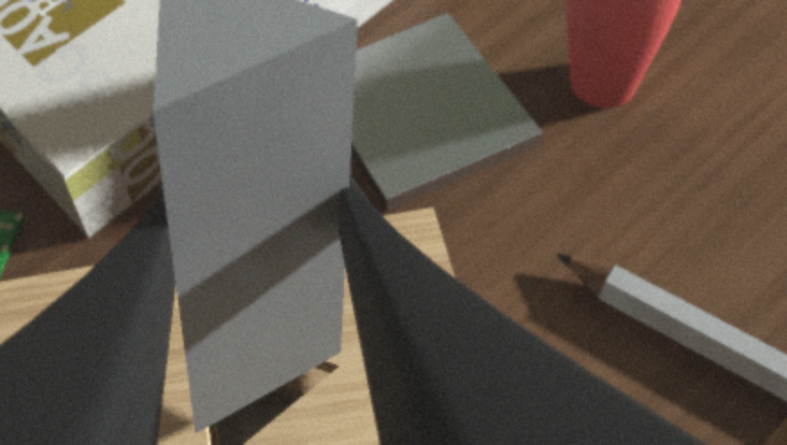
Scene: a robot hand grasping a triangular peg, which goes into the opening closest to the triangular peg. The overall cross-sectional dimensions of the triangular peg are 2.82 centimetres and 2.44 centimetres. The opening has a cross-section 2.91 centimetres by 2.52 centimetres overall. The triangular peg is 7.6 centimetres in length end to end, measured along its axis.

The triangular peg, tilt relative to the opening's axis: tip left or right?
left
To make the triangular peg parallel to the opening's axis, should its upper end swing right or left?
left
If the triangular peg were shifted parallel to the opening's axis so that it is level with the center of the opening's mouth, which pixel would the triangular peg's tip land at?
[252, 385]
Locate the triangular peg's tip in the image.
[244, 354]
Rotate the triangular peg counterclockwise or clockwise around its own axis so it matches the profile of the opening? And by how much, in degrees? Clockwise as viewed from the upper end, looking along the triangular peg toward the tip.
6.6 degrees counterclockwise
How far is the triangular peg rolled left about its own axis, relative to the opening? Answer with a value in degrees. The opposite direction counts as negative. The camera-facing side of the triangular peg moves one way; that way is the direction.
6.6
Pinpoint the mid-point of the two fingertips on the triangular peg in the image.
[258, 201]
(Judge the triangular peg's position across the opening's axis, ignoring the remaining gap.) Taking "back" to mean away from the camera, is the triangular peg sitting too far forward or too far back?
too far forward
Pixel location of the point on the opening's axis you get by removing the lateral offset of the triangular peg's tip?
[239, 349]
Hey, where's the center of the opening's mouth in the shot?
[247, 381]
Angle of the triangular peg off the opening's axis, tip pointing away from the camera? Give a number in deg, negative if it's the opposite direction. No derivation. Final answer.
-5.1
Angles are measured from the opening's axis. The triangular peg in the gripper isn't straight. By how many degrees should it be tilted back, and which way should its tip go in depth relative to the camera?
5.1°, tip away from the camera
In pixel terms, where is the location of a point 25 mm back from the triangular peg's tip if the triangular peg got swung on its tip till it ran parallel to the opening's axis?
[226, 284]
